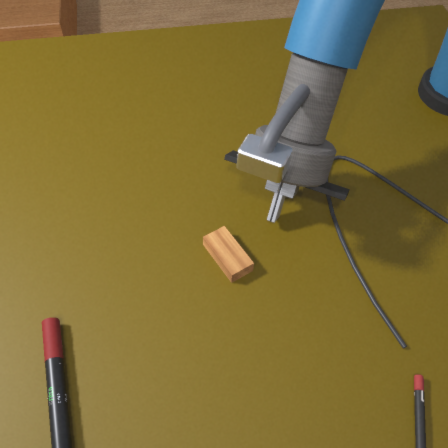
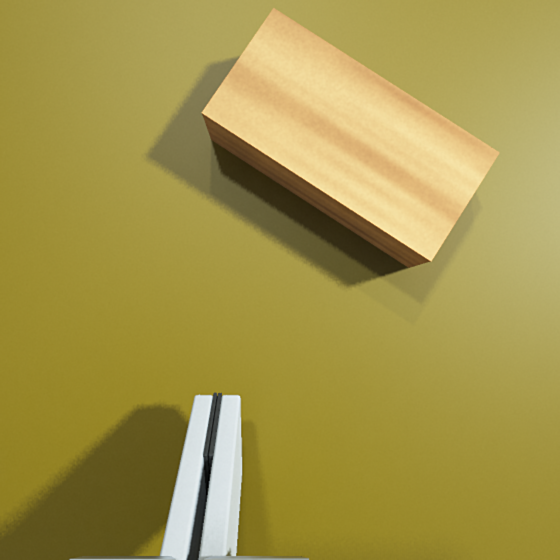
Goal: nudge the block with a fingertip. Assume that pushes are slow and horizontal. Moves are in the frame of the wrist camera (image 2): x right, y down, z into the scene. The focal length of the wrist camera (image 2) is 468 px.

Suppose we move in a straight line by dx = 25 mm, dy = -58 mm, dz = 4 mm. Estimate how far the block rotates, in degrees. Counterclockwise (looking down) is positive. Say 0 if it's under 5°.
0

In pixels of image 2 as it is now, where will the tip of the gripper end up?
(338, 153)

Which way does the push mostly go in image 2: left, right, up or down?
up

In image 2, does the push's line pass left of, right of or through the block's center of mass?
Through it
